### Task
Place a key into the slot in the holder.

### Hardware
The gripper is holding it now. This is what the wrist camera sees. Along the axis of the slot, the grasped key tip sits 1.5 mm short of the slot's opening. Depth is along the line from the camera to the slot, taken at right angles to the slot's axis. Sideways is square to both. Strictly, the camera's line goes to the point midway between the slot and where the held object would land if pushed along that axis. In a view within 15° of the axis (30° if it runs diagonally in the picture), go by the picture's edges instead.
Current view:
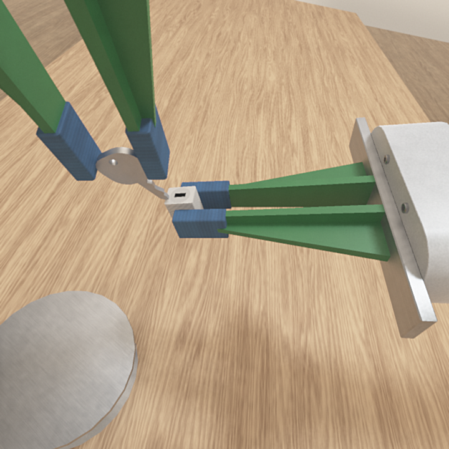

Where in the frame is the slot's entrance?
(180, 195)

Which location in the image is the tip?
(167, 197)

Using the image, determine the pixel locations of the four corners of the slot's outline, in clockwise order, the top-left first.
(175, 193), (186, 192), (185, 196), (174, 197)

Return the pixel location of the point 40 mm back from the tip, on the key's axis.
(114, 159)

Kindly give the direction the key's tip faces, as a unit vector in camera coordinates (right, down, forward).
[0.46, 0.35, 0.82]

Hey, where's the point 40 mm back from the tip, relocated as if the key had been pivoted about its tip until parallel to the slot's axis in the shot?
(138, 138)

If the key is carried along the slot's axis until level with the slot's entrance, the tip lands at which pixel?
(168, 199)

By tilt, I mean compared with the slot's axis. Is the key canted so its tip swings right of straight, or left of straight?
Right

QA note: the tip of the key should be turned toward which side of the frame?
Left

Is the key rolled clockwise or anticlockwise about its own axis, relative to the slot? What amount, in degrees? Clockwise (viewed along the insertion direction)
Unclear from this view: probably between 21 degrees clockwise and 12 degrees anticlockwise. I'd look again from closer, or from another side.

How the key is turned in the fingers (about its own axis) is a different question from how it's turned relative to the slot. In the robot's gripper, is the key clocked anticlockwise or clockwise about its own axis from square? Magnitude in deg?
Unclear from this view: somewhere between 21 degrees clockwise and 12 degrees anticlockwise. A closer look or another angle would help.

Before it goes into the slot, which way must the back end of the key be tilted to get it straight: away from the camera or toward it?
The back end must be tilted 5° away from the camera.

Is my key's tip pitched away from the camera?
Yes.

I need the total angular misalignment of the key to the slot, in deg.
21 degrees
